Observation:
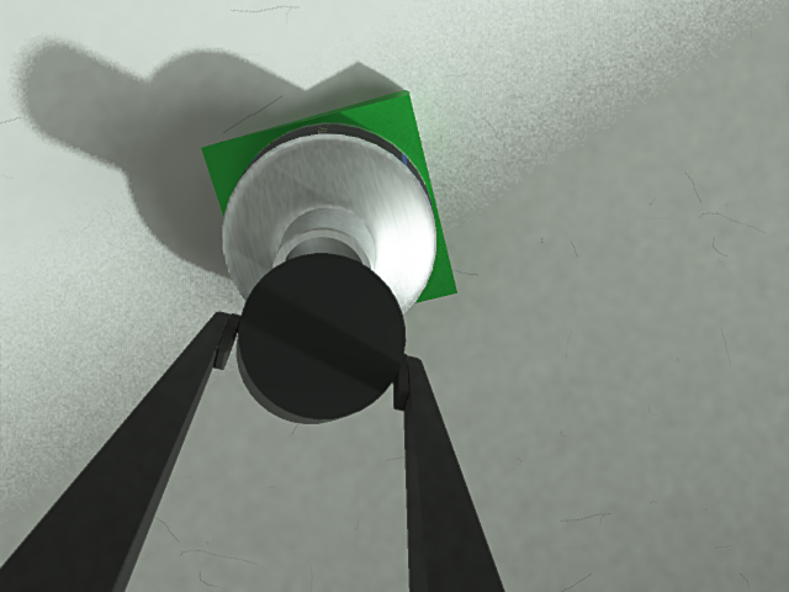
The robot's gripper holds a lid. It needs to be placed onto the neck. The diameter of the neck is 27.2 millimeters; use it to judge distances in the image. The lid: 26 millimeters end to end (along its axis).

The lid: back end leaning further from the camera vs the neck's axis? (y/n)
no

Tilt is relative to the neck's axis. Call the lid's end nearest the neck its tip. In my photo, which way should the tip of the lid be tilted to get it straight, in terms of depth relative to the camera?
Toward the camera

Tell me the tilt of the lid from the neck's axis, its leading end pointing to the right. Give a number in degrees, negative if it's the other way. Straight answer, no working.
-4

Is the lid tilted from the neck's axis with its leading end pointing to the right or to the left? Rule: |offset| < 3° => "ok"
left

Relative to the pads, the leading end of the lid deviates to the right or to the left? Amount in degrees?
left, 2°

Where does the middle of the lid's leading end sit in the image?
(310, 350)

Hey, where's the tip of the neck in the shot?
(323, 277)

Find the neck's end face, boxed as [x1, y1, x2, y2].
[274, 230, 372, 322]

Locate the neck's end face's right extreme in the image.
(371, 285)

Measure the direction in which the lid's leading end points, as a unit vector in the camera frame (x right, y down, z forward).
[-0.18, 0.17, 0.97]

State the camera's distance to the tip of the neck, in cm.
24.6 cm

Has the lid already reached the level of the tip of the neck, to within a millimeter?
no

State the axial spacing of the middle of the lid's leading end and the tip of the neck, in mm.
48 mm

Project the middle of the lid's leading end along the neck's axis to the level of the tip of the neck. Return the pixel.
(323, 277)

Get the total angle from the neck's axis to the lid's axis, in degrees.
32°
